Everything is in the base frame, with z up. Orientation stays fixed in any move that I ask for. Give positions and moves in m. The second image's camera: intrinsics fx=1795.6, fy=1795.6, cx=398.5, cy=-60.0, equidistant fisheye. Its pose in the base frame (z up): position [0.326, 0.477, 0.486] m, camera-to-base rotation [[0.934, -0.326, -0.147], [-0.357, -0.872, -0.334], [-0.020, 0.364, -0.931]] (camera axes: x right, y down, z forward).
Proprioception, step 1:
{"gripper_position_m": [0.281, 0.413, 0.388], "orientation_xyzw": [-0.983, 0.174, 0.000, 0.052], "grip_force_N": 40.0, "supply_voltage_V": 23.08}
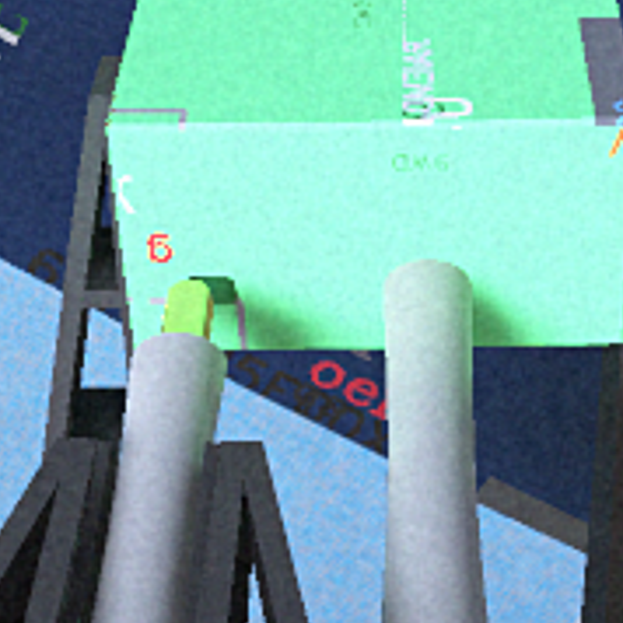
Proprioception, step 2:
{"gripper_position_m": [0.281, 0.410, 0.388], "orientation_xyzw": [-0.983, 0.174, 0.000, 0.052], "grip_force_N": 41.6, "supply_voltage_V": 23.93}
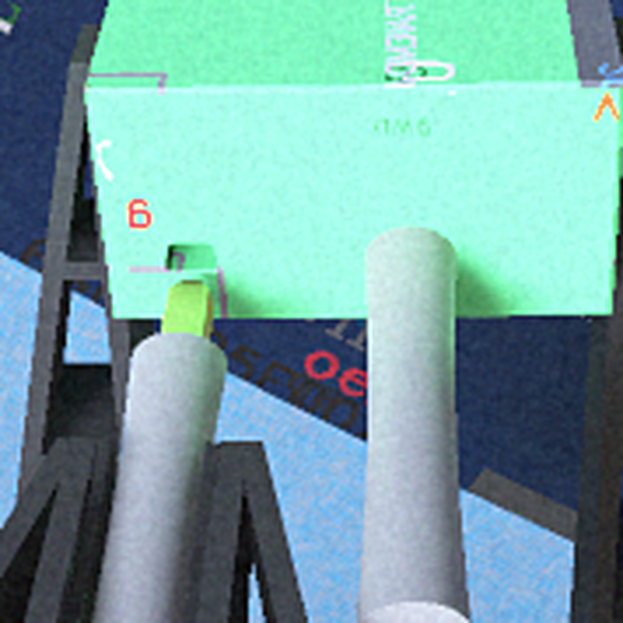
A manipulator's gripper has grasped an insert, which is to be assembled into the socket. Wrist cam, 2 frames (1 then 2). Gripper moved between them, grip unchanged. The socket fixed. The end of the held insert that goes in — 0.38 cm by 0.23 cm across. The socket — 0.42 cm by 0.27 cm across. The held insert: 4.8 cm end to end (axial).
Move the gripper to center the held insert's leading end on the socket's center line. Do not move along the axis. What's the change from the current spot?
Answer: [0.000, 0.001, 0.000]
